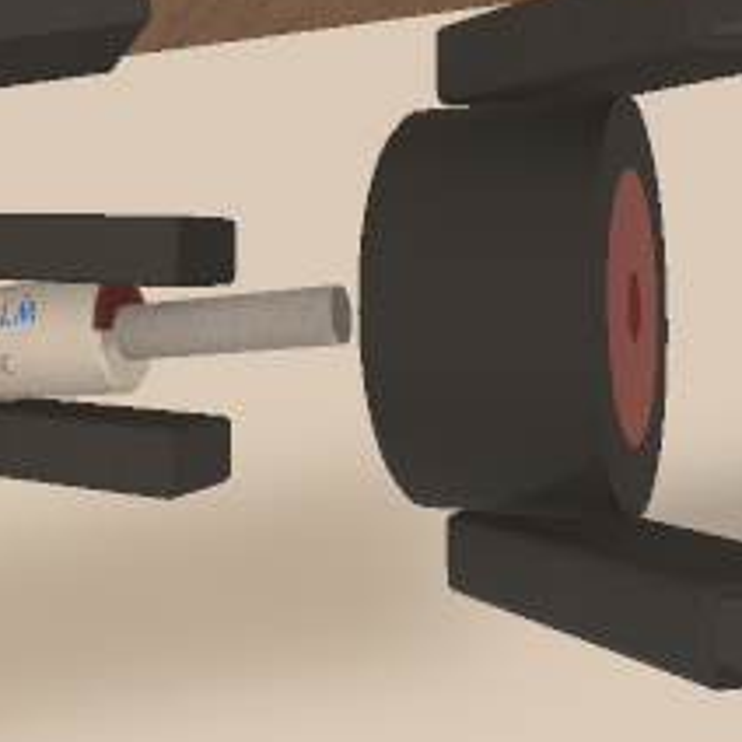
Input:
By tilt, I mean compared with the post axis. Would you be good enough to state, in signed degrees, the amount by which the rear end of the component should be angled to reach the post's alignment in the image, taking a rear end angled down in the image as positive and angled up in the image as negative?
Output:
-5°

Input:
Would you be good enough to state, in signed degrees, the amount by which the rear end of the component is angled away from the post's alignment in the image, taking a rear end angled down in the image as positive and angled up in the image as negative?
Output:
+5°

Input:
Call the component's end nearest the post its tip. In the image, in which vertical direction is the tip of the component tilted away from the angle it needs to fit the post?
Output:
Up

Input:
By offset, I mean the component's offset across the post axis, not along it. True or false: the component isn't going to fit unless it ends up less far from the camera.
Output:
False

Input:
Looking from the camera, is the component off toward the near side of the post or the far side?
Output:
Near side

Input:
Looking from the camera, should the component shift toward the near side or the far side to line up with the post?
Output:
Far side
